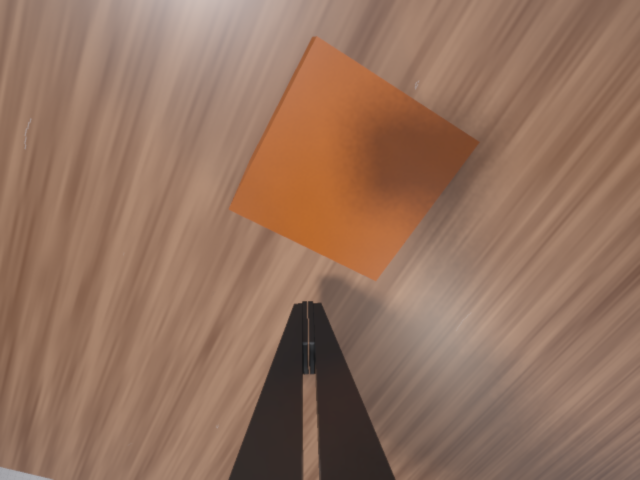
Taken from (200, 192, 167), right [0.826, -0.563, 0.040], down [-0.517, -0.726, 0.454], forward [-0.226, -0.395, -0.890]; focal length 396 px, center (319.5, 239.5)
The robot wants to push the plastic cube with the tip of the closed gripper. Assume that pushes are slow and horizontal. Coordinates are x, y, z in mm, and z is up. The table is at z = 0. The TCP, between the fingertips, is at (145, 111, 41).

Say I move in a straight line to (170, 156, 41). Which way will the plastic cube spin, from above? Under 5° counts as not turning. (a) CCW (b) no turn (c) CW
c
